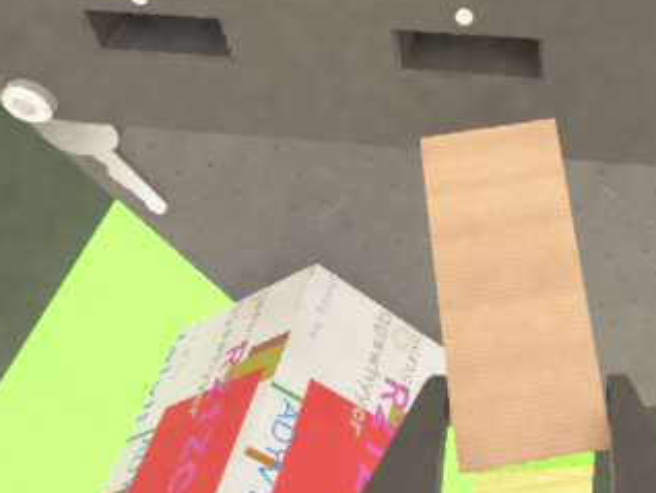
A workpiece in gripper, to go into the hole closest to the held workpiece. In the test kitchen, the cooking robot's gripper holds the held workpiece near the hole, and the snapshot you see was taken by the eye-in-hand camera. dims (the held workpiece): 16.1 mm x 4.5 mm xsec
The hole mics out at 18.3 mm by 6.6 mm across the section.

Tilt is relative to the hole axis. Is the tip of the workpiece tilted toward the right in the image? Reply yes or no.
no
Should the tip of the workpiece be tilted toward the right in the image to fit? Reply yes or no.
yes
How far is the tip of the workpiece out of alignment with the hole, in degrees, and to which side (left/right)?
20.4 degrees, left
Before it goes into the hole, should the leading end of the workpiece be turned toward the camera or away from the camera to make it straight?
away
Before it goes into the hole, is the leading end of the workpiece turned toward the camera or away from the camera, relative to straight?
toward
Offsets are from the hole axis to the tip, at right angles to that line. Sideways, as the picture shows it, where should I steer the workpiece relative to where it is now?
Further left
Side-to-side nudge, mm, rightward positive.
-4.7 mm
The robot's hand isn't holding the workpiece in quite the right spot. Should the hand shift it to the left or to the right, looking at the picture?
It should shift it to the left.
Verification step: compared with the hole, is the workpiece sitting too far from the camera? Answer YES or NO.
YES
